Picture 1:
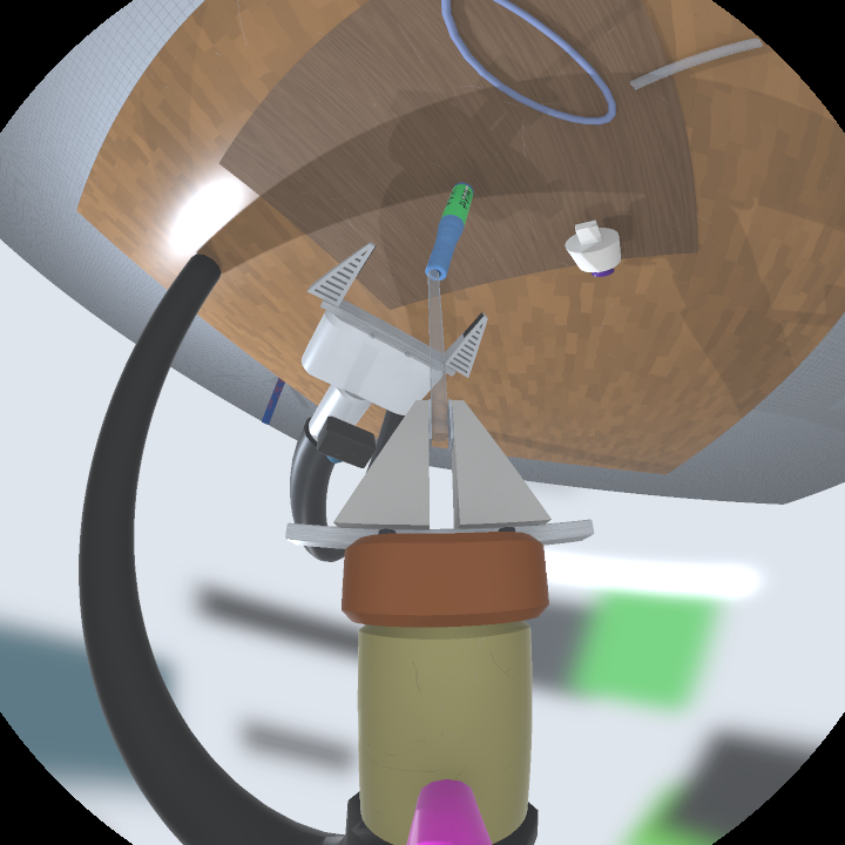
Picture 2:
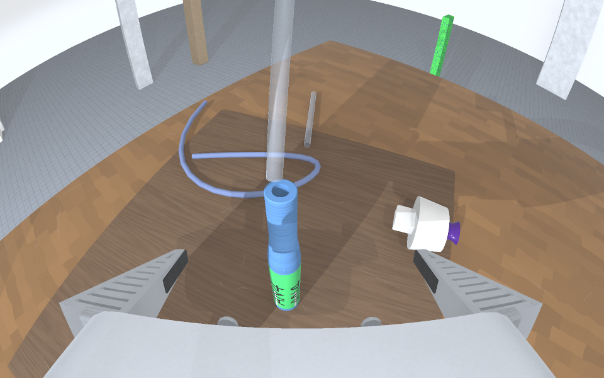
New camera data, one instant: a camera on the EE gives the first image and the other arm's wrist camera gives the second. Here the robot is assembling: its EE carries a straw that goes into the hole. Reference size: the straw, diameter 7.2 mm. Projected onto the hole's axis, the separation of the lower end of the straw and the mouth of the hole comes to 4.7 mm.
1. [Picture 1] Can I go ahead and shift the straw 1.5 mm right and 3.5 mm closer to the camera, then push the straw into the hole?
Not yet. That move goes the wrong way. Tilt the straw's rear end 10° left and 17° farther from the camera, pivoting on its tip. Move the straw 1.5 mm right and 3.5 mm farther from the camera. Then slide it straight in.
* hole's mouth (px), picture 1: x=435, y=273
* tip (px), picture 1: x=433, y=274
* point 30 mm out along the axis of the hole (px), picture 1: x=425, y=305
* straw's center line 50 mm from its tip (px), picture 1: x=435, y=319
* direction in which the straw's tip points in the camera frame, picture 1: [0.00, -0.84, 0.55]
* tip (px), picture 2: x=274, y=178
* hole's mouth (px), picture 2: x=280, y=190
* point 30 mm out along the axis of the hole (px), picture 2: x=278, y=134
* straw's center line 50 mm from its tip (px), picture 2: x=280, y=59
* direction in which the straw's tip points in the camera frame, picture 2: [-0.08, 0.89, 0.45]
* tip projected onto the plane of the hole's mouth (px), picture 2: x=274, y=185
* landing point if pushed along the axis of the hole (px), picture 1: x=434, y=269

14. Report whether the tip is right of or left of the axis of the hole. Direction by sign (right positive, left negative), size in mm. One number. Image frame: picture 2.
-2.4

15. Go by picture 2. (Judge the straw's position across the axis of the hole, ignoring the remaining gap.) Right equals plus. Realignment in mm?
2.4 mm
